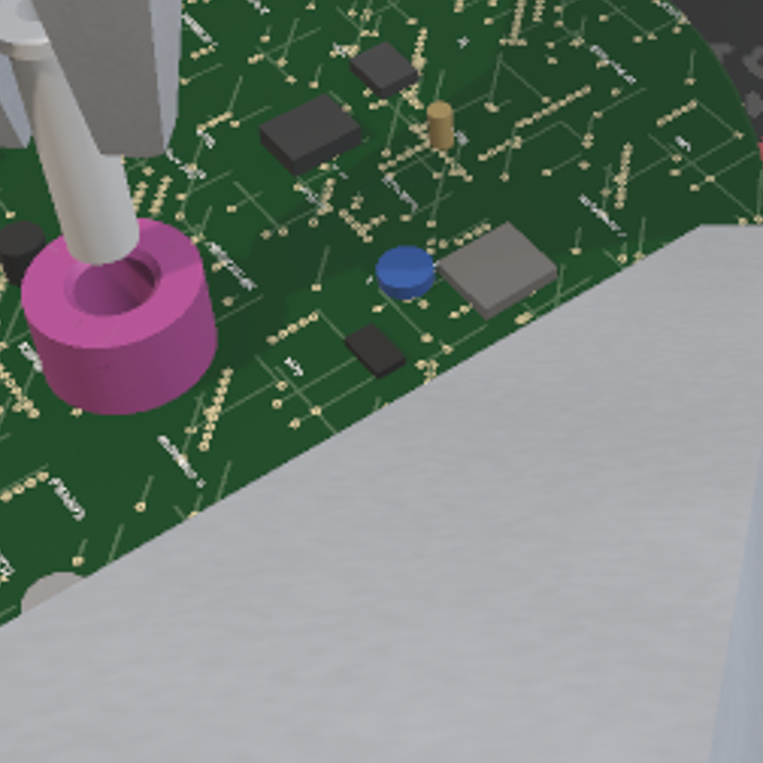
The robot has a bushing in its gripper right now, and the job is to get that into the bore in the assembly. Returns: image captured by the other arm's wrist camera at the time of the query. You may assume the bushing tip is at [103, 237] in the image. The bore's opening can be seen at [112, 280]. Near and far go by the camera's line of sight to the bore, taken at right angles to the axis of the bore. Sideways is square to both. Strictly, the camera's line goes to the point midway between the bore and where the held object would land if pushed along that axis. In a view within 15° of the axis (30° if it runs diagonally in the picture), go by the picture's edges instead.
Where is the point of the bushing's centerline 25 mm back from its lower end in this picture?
[55, 69]

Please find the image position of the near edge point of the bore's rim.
[120, 308]

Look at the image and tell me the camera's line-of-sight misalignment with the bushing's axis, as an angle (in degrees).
43°

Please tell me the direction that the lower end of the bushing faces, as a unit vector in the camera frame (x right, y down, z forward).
[-0.06, 0.69, 0.72]

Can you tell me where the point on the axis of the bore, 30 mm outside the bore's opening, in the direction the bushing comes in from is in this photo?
[58, 74]

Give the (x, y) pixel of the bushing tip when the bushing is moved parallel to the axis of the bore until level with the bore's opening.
[112, 270]

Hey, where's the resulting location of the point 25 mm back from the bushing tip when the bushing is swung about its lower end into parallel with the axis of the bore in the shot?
[57, 62]

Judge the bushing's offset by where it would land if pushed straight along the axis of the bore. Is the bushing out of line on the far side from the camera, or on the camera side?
On the far side from the camera, 1.5 mm.

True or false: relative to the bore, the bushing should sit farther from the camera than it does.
False

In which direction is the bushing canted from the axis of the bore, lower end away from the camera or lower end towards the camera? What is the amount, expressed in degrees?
away, 2°

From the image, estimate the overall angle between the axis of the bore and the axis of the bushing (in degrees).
2°
